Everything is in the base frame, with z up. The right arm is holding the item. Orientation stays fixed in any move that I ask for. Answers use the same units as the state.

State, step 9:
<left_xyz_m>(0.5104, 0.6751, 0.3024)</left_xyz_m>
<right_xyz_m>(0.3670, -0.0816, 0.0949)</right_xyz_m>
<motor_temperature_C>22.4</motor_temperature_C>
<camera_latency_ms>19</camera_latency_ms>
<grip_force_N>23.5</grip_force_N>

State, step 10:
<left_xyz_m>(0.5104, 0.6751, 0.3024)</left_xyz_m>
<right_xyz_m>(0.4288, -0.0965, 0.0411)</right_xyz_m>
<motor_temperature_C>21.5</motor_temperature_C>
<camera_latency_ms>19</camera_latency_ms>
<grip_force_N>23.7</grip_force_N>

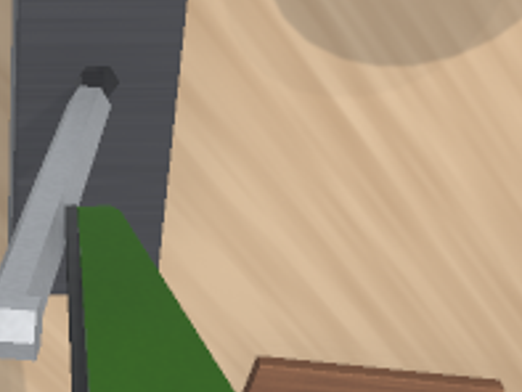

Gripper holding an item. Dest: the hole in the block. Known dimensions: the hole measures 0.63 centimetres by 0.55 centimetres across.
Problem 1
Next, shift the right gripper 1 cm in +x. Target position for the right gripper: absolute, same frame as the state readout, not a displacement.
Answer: (0.4388, -0.0965, 0.0411)
